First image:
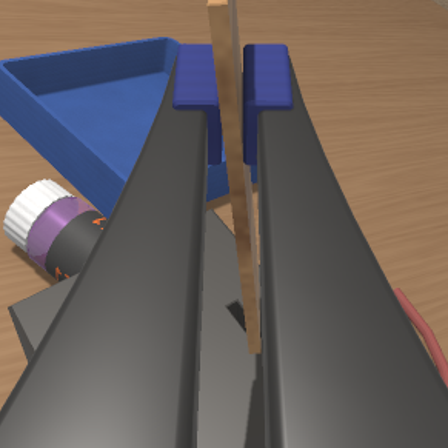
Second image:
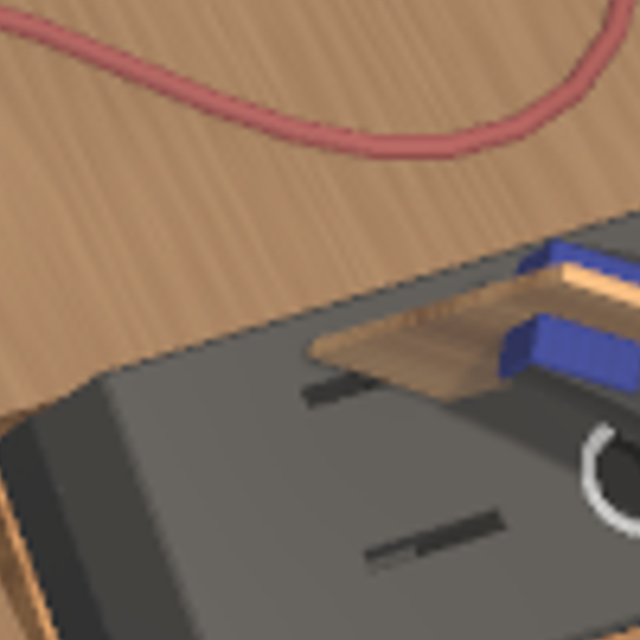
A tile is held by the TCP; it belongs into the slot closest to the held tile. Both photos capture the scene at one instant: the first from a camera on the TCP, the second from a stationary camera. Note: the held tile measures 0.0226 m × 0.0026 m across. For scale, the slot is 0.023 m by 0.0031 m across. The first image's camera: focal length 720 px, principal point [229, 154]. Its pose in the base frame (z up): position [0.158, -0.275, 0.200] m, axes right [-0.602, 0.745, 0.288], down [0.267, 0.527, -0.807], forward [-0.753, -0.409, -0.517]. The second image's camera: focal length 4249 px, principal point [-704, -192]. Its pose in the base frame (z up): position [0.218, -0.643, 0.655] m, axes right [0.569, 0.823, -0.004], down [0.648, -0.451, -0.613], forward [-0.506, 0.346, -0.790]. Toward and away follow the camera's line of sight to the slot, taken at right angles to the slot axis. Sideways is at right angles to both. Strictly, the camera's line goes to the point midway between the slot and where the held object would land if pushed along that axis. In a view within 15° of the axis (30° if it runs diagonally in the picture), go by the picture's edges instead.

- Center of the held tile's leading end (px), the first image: [254, 309]
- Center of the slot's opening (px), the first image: [258, 337]
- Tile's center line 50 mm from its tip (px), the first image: [239, 163]
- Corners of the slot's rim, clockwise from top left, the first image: [226, 306], [236, 300], [292, 371], [281, 377]
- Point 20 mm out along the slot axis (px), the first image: [260, 287]
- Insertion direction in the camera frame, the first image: [0.00, 0.72, 0.69]
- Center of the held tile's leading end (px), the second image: [380, 370]
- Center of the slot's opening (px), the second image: [372, 378]
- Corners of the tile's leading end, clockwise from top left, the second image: [313, 340], [450, 384], [446, 400], [309, 356]
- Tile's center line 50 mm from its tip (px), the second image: [513, 333]
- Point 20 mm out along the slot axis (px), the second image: [418, 352]
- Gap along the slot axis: 9.0 mm
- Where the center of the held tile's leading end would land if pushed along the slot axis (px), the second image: [360, 381]
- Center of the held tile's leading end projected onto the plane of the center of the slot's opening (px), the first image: [253, 330]
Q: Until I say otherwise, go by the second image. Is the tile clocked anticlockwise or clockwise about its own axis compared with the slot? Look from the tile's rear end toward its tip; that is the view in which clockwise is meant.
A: Clockwise
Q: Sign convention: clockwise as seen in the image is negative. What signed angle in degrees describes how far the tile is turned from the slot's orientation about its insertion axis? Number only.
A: -33
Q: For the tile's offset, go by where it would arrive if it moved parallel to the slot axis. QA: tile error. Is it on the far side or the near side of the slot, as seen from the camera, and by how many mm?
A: Near side, 2.2 mm
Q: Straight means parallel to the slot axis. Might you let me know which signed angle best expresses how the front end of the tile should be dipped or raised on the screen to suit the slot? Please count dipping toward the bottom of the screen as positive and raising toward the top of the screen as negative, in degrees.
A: +5°
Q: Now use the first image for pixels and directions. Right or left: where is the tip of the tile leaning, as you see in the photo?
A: right
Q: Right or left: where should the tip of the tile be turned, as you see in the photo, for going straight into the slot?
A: left
